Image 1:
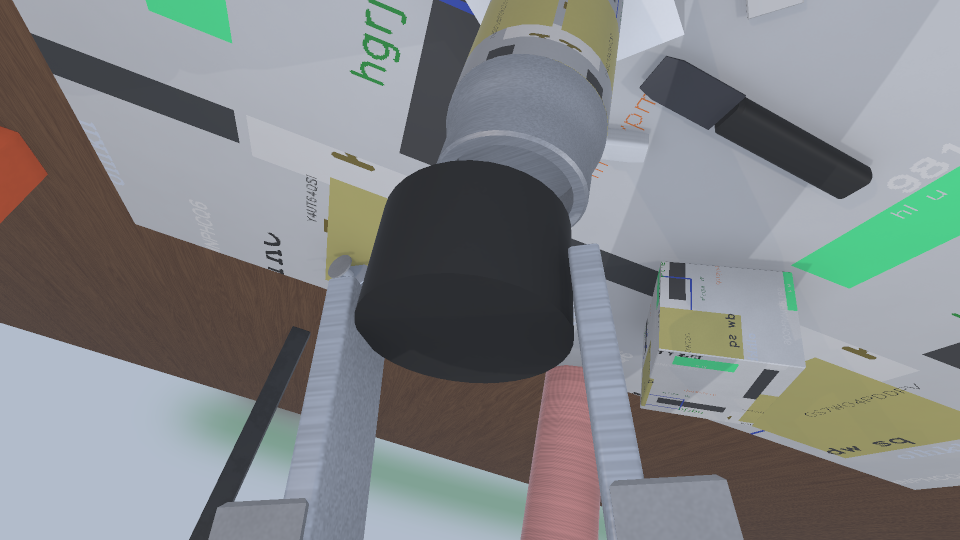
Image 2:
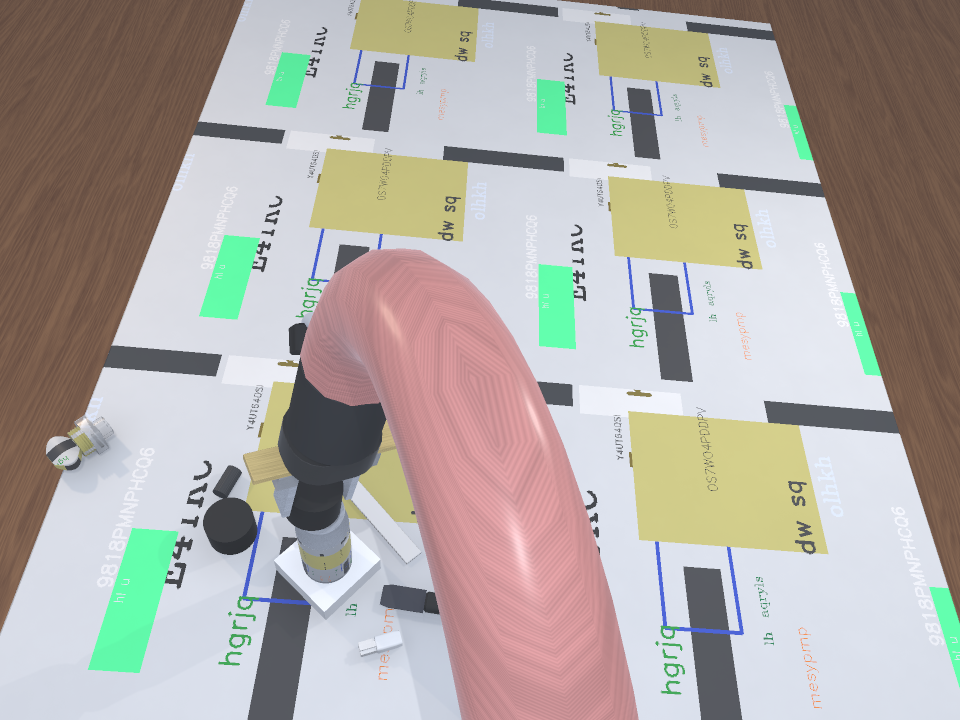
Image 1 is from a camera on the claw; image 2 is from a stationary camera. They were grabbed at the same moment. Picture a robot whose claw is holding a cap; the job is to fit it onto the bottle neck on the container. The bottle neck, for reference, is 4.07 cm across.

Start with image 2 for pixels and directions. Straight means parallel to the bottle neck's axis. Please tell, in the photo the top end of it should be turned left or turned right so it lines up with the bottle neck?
left
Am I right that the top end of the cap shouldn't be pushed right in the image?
Yes
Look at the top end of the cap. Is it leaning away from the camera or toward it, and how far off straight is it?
Away from the camera, 3 degrees
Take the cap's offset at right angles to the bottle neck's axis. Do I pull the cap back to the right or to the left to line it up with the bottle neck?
right
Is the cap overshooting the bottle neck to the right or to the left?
left
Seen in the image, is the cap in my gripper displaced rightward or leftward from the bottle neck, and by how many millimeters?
Leftward, 5.6 mm
